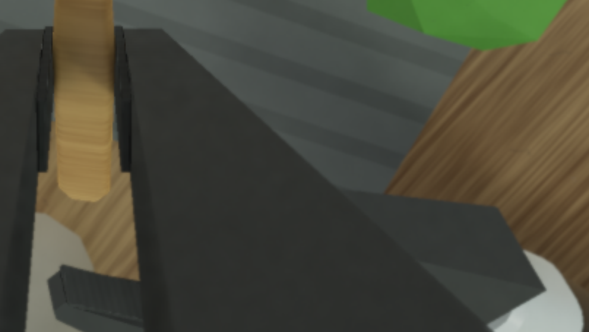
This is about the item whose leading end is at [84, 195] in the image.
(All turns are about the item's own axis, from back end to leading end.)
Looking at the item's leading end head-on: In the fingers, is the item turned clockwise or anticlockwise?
Anticlockwise

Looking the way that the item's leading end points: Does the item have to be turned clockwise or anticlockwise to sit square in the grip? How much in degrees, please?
8 deg anticlockwise

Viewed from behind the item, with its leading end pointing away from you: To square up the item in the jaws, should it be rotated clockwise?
No
